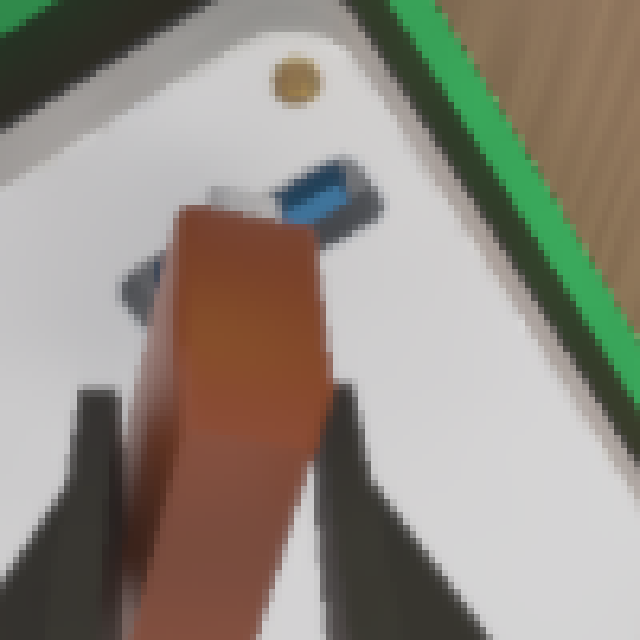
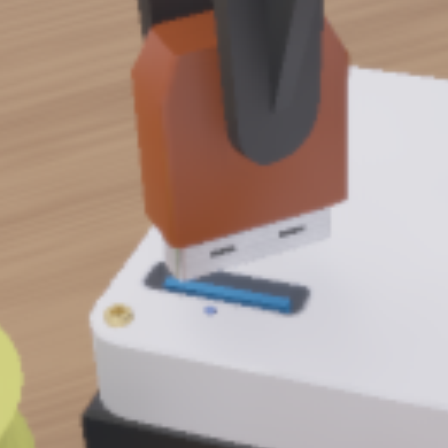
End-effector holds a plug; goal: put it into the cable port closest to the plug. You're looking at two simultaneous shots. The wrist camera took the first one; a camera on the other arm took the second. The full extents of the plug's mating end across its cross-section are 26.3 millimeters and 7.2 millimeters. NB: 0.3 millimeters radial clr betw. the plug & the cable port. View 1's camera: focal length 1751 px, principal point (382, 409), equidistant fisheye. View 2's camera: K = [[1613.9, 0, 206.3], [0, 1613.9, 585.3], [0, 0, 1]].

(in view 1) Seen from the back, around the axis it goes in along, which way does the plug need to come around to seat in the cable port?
Clockwise
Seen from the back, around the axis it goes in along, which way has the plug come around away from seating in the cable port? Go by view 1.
Counterclockwise
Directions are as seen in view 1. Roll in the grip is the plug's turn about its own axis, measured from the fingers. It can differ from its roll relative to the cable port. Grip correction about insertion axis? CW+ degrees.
-13°
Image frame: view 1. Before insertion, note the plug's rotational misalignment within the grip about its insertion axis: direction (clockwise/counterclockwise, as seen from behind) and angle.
Clockwise, 13°
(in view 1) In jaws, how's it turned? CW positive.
+13°
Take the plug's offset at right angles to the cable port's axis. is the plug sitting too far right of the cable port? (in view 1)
no
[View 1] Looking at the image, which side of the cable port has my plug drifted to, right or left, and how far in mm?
Left, 3.8 mm
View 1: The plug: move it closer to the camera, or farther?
Closer
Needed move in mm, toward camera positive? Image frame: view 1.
2.0 mm
